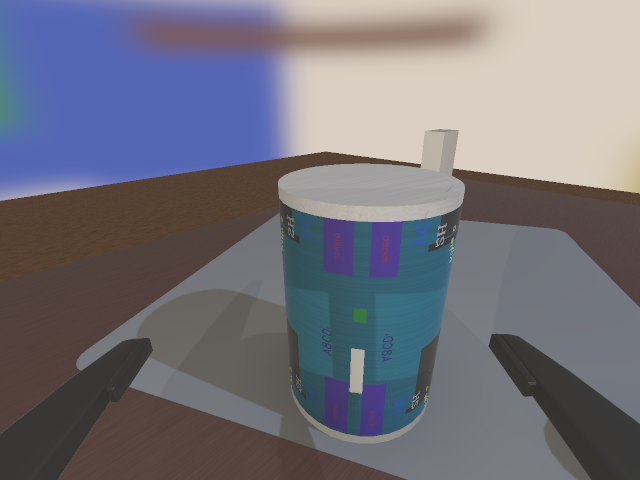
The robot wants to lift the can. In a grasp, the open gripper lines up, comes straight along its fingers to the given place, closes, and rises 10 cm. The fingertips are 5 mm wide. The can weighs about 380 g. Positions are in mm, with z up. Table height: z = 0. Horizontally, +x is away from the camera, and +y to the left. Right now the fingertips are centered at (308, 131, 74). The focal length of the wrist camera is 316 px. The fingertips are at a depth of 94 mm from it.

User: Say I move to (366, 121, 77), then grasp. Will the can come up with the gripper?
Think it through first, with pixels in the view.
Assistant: Open fingertips: (234, 251) and (451, 249)
Their height above the table: 77 mm
Way in: clear.
The fingers overlap it by 39 mm from their tips.
Width at the pads: 73 mm
Once gripped, the pads press on it head-on.
Weight: about 380 g
Center of mass: (362, 292)
The pads can hold that.
Answer: Yes

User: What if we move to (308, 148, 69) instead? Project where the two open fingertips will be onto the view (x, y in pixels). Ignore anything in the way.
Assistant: (101, 357) and (431, 353)

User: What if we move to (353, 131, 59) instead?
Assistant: (208, 299) and (432, 296)

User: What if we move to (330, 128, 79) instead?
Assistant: (188, 291) and (470, 288)

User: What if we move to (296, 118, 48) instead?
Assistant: (196, 443) and (536, 438)
